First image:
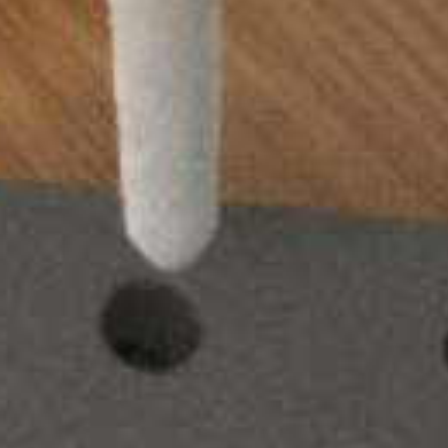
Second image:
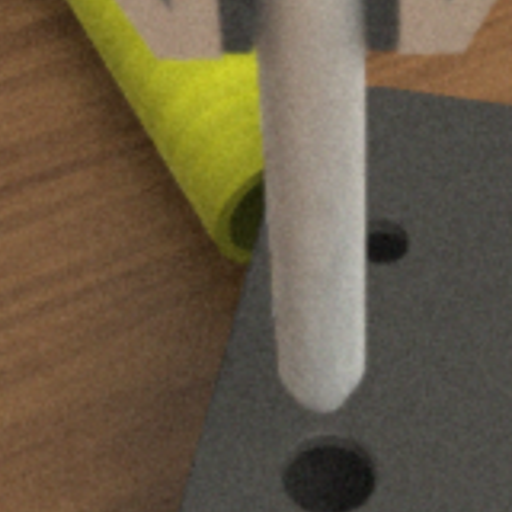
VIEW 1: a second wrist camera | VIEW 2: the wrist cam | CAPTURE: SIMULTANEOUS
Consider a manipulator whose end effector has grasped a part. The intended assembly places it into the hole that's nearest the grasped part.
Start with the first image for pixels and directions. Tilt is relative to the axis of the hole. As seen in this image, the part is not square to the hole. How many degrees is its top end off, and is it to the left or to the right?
8 degrees, to the left

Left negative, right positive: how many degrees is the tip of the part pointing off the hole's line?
8°
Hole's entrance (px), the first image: (152, 322)
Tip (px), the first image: (172, 243)
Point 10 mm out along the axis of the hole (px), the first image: (167, 271)
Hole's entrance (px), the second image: (328, 472)
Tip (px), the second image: (321, 387)
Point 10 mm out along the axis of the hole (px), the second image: (330, 411)
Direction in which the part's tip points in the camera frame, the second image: [0.01, 0.63, 0.78]
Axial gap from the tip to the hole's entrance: 13 mm
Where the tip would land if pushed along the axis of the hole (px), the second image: (320, 471)
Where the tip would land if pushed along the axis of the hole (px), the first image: (152, 314)
